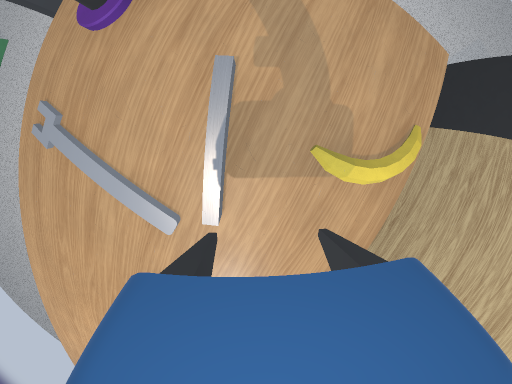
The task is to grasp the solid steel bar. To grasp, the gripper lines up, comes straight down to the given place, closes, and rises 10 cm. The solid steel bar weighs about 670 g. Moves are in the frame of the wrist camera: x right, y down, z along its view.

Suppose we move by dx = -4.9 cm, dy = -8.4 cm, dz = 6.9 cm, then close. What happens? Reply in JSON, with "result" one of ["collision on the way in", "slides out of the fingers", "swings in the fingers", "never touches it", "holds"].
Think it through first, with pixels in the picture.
Open fingertips: (185, 141) and (251, 138)
Their height above the table: 0.3 cm
Way in: clear.
The fingers overlap it by 2.7 cm from their tips.
Width at the pads: 1.9 cm
Once gripped, the pads press on it head-on.
Weight: about 670 g
Center of mass: (217, 141), 0.2 cm horizontally from the middle of where it's gripped
The pads can hold that.
Answer: {"result": "holds"}
